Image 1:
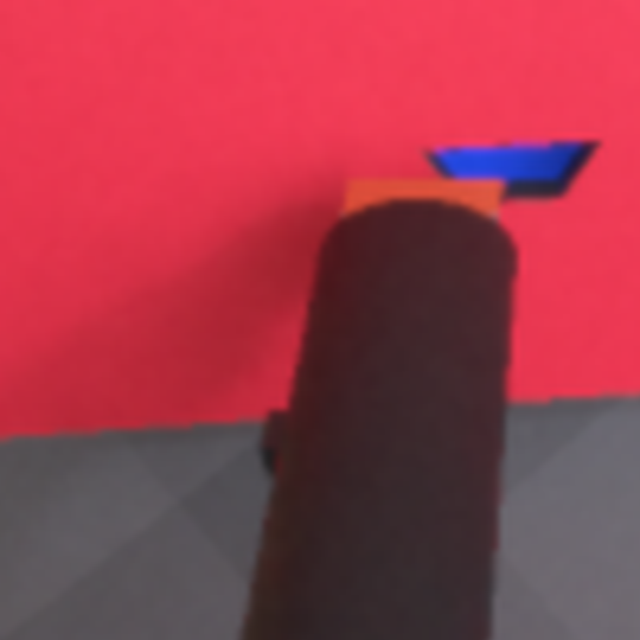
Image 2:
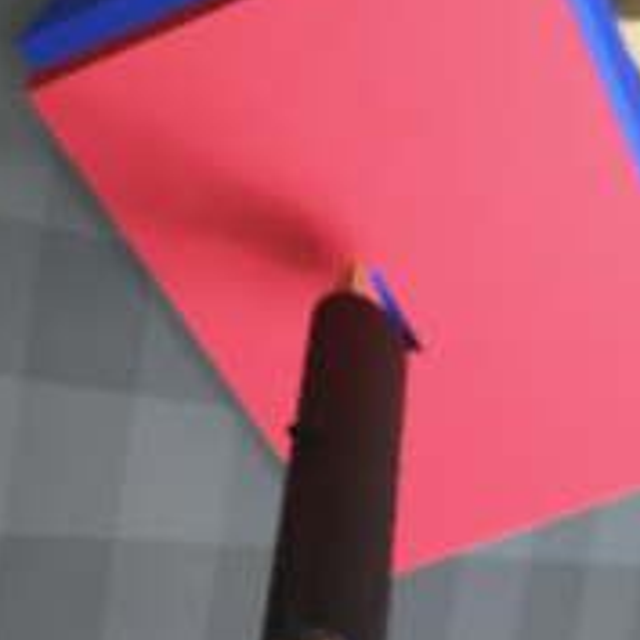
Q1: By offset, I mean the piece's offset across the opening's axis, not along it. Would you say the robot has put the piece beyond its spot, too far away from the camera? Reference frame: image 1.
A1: No
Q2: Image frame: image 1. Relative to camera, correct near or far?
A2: Far
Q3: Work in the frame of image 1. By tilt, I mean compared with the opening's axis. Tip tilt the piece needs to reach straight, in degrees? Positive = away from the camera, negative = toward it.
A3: +3°
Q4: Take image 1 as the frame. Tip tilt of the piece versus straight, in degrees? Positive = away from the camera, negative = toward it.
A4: -3°
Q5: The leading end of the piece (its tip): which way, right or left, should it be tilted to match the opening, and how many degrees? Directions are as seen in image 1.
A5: Left, 8°
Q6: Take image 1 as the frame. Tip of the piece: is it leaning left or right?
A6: Right.
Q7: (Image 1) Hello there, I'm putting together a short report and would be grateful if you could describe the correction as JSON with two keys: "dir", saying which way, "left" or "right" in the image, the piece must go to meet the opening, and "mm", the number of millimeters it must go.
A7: {"dir": "right", "mm": 4.1}
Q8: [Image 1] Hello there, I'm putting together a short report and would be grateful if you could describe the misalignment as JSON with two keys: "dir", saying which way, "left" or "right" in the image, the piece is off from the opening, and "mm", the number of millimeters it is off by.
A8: {"dir": "left", "mm": 4.1}
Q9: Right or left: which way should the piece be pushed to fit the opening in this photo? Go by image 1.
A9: It should be pushed to the right.
